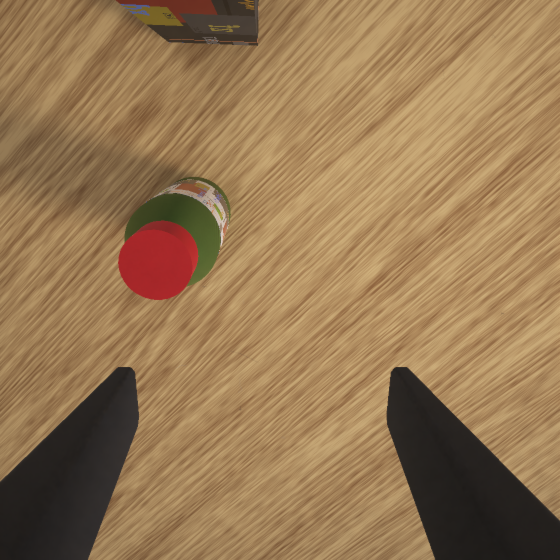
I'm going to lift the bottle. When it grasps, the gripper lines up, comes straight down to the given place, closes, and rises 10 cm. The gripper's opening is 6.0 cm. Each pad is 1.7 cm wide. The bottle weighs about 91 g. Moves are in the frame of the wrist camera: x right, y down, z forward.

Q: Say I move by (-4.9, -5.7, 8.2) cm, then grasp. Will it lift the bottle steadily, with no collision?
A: No.

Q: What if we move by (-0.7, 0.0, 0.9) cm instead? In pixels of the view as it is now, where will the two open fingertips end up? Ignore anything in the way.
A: (119, 386) and (353, 386)

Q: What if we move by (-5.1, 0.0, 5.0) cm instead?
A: (32, 359) and (209, 359)

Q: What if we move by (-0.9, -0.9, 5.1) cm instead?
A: (155, 332) and (329, 333)

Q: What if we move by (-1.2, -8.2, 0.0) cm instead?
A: (87, 49) and (339, 55)

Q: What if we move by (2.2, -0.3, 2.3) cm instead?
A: (237, 364) and (444, 365)

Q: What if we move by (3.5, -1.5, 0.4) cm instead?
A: (284, 329) and (524, 330)

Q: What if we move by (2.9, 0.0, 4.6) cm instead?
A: (266, 361) and (443, 361)

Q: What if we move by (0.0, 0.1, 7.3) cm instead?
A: (193, 351) and (346, 351)
